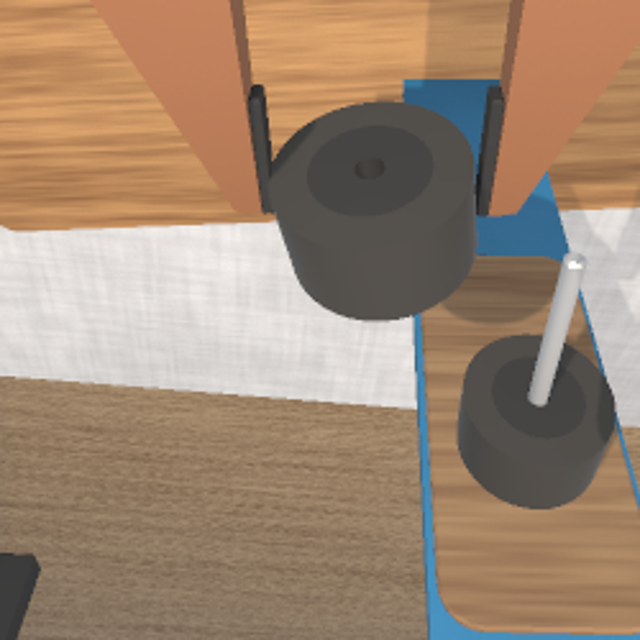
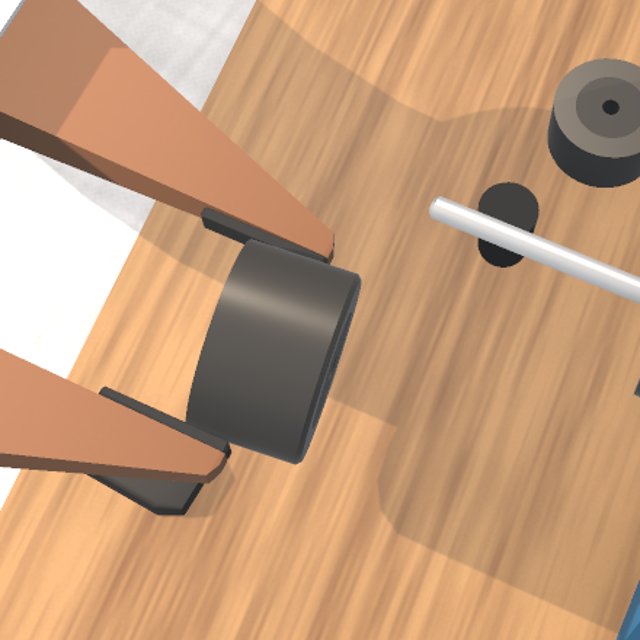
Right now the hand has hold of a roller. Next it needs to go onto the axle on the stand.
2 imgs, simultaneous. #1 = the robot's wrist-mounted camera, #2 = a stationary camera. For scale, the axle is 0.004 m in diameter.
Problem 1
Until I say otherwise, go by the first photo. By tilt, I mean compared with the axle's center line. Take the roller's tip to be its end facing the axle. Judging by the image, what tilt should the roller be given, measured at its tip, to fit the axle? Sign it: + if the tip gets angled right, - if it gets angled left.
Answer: -6°

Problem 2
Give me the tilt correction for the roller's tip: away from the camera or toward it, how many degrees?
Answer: Toward the camera, 7°

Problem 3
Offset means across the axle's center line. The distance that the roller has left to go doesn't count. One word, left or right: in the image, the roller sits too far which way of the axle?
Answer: left
